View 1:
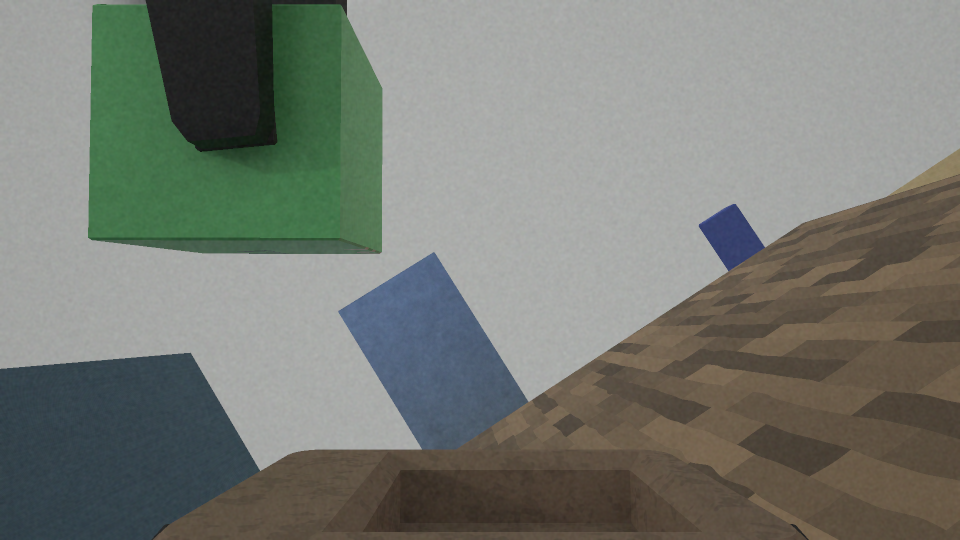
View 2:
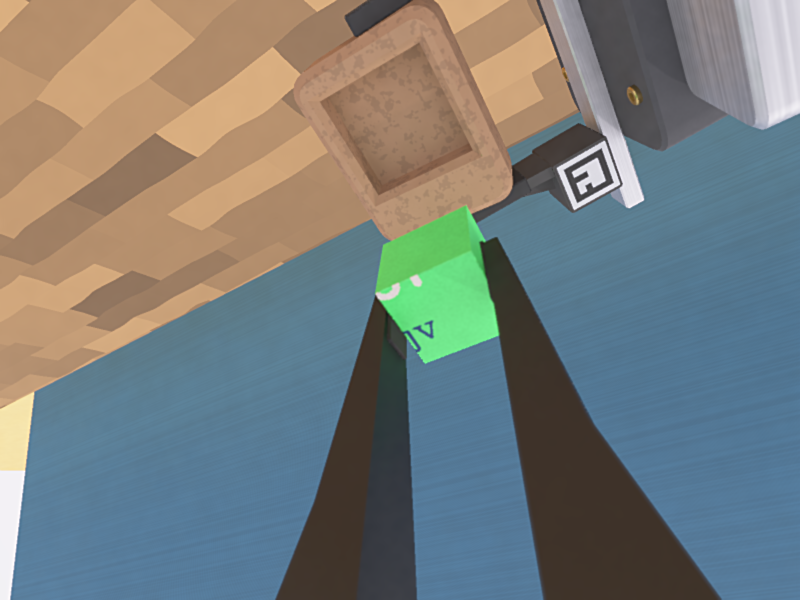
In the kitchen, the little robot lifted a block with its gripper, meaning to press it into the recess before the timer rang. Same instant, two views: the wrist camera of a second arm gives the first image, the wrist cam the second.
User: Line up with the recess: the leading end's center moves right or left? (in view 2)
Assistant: left
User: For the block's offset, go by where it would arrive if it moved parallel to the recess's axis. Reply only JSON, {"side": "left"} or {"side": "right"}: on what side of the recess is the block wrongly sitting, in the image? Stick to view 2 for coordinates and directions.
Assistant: {"side": "right"}
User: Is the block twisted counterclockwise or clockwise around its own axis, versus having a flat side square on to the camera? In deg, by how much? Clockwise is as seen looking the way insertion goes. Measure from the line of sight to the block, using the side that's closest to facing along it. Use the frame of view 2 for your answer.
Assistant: counterclockwise, 26°
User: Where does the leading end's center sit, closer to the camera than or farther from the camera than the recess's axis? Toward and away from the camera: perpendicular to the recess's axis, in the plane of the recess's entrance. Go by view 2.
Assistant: farther
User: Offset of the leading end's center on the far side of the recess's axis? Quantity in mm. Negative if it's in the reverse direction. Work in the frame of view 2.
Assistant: 20.6
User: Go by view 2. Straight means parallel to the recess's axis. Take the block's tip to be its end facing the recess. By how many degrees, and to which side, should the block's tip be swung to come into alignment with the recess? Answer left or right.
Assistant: 4 degrees, right
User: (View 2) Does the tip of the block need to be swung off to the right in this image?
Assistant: Yes.
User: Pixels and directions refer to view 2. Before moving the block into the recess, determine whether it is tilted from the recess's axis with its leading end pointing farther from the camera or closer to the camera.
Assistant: farther
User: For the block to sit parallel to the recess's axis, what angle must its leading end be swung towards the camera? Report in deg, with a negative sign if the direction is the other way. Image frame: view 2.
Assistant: 4
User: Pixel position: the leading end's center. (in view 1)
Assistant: [260, 248]
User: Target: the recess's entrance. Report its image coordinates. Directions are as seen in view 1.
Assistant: [523, 481]
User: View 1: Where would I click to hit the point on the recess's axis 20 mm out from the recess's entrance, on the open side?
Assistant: [521, 296]
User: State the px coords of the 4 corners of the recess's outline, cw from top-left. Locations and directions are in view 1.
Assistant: [401, 454], [629, 454], [722, 524], [352, 524]
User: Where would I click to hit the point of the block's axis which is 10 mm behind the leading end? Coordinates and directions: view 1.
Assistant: [261, 157]
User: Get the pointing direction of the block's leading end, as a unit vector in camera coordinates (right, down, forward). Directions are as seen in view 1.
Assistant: [0.00, 1.00, -0.03]
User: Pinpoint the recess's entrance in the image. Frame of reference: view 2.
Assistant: [395, 128]
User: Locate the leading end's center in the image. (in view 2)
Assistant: [444, 260]
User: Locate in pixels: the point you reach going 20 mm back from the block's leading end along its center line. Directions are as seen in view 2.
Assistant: [446, 307]
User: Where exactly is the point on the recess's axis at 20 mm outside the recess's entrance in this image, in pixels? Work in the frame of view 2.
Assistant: [383, 158]
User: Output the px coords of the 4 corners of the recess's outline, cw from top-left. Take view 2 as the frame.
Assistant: [317, 104], [418, 44], [472, 153], [377, 198]
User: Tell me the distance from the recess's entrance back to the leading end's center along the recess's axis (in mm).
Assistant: 25.2 mm
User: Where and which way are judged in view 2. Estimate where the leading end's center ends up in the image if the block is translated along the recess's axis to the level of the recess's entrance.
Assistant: [450, 213]
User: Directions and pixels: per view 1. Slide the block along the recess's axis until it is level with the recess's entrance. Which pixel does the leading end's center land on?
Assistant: [249, 485]
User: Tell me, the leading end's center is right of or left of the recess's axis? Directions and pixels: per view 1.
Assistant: left
